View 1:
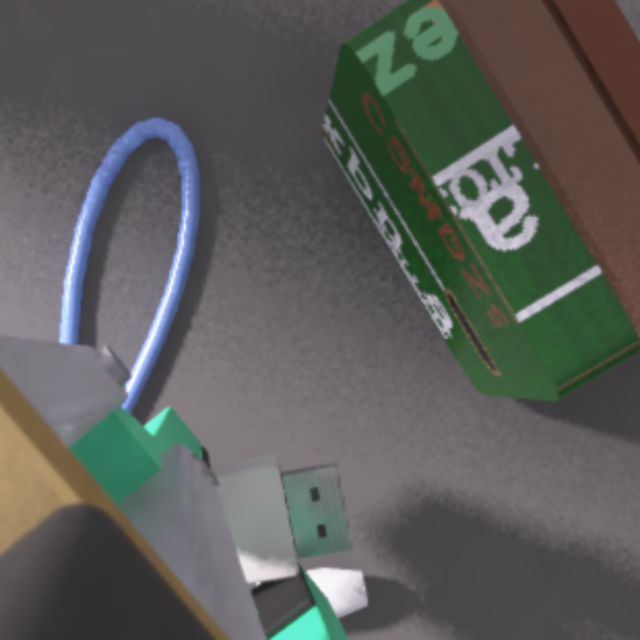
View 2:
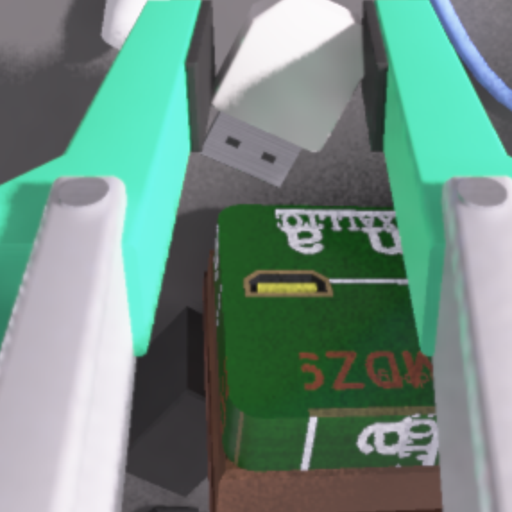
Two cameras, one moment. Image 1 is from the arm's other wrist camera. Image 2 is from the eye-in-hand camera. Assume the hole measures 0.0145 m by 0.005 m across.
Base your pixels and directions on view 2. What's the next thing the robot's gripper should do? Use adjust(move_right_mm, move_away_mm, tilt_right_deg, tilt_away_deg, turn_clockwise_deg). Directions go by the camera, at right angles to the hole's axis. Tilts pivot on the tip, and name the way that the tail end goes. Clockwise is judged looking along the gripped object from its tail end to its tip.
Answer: adjust(10.8, 10.4, -20, -6, -7)
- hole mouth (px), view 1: (470, 332)
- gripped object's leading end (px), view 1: (344, 504)
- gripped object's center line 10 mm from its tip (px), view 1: (282, 515)
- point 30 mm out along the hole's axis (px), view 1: (311, 429)
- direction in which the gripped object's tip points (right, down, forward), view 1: [0.97, -0.18, -0.18]
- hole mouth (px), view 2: (287, 283)
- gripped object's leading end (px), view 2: (239, 164)
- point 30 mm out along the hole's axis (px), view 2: (307, 147)
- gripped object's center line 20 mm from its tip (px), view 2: (296, 60)
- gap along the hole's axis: 32 mm
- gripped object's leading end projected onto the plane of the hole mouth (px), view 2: (223, 316)
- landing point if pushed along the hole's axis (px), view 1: (524, 398)
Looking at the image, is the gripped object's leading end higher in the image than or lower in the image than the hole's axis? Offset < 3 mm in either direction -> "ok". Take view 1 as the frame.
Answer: lower
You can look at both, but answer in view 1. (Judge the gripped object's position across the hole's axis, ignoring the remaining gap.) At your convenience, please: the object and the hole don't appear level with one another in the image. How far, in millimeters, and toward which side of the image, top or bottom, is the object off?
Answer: Toward the bottom, 13 mm
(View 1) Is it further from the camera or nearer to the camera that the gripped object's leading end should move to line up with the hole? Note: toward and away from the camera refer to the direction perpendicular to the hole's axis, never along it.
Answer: further
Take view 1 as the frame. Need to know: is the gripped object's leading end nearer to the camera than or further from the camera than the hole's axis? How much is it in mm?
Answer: 7 mm nearer
